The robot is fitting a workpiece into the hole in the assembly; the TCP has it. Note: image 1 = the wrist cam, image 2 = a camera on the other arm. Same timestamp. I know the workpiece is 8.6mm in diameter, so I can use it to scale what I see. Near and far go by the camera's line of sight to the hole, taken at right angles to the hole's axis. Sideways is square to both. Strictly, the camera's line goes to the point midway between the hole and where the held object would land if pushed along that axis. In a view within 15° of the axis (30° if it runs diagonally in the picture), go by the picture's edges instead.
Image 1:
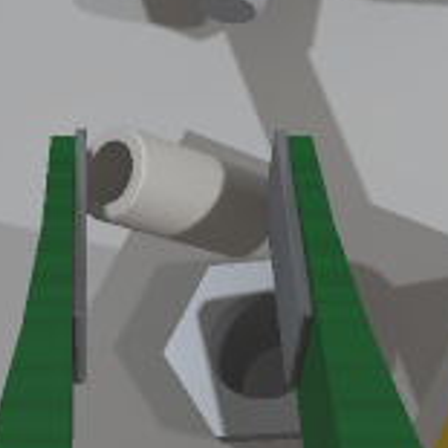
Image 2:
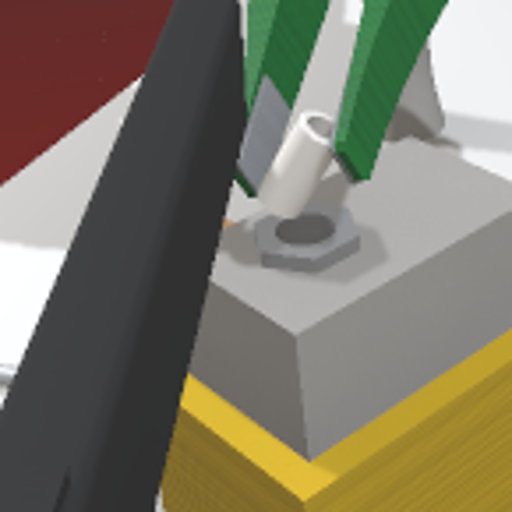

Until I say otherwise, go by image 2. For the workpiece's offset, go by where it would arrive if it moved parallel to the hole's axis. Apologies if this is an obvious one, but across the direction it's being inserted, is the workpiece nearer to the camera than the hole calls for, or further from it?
nearer
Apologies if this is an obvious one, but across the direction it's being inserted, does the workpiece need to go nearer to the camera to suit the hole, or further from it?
further
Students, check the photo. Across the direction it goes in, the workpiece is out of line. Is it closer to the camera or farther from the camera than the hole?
Closer
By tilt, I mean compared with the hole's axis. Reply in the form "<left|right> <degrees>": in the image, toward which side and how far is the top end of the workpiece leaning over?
right 30
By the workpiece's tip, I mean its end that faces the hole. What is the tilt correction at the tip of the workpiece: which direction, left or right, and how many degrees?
Right, 30°
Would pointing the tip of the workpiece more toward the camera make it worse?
No
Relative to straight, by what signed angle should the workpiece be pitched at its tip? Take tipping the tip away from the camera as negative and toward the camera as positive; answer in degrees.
+11°
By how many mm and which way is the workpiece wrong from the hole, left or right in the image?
4.2 mm left
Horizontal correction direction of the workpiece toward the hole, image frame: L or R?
R
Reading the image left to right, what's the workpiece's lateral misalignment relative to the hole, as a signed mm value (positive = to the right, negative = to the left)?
-4.2 mm
